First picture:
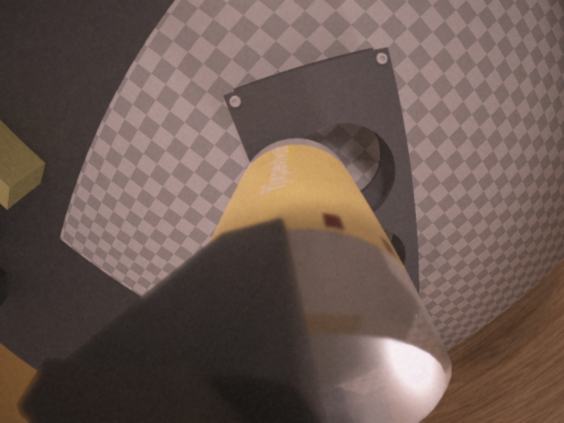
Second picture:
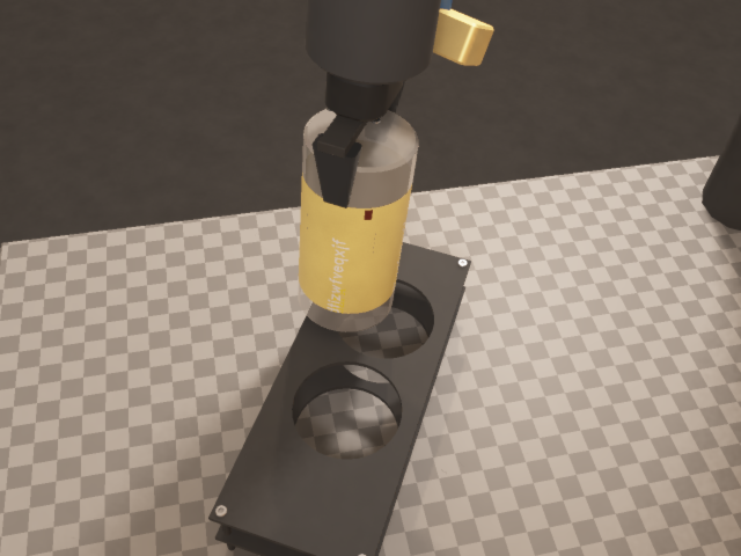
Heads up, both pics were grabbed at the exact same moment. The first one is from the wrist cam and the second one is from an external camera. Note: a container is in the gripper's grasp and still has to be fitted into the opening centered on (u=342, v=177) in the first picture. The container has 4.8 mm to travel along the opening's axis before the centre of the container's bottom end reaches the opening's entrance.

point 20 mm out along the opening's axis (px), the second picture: (385, 298)
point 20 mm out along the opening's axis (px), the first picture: (348, 192)
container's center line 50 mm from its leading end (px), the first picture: (297, 231)
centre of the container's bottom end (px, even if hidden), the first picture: (296, 191)
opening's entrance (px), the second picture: (384, 316)
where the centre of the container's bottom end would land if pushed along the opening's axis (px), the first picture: (296, 187)

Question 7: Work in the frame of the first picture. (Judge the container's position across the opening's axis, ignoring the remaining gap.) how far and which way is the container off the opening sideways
29.4 mm left

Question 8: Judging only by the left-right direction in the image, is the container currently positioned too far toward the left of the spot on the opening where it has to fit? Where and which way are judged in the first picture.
Yes
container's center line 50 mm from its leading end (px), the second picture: (350, 244)

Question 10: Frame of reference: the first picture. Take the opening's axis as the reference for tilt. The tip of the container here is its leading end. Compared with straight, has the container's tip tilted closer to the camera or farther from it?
Farther from the camera.

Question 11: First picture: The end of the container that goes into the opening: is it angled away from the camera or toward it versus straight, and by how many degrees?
Away from the camera, 6°
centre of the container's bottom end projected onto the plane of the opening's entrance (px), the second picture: (345, 302)
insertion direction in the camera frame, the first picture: [-0.01, -0.50, 0.87]
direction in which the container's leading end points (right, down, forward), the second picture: [-0.10, 0.70, 0.71]
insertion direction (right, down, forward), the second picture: [-0.05, 0.63, 0.78]
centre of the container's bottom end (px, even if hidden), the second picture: (345, 297)

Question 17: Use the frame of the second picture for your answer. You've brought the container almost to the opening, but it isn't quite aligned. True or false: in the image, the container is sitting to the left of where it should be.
True

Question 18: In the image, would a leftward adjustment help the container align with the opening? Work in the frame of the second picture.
No
